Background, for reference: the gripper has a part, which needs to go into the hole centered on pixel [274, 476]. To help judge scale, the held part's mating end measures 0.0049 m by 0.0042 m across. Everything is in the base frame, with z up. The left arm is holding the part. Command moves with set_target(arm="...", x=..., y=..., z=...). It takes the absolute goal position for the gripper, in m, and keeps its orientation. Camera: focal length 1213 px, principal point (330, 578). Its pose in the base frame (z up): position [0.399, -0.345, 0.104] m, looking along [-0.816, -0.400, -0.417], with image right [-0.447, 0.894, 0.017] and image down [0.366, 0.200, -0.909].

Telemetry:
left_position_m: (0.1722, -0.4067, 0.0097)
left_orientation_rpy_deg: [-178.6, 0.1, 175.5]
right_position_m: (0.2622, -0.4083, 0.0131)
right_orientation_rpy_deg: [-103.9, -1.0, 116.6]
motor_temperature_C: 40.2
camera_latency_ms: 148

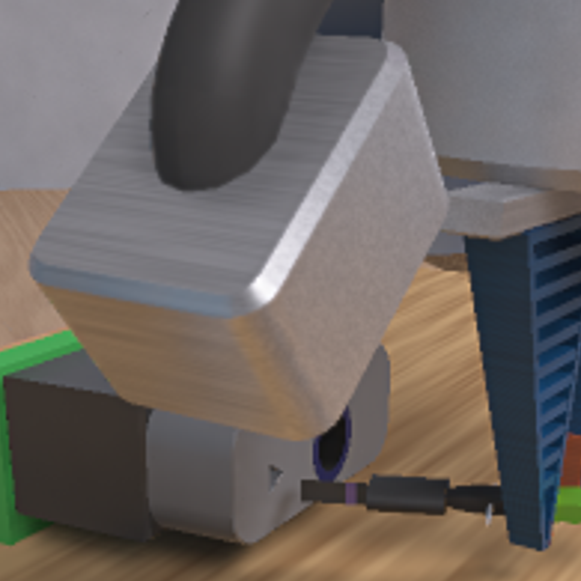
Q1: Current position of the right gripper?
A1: (0.2622, -0.4083, 0.0131)
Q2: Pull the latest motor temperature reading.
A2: 40.2 C
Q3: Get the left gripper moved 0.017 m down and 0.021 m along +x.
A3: set_target(arm="left", x=0.1932, y=-0.4067, z=-0.0073)
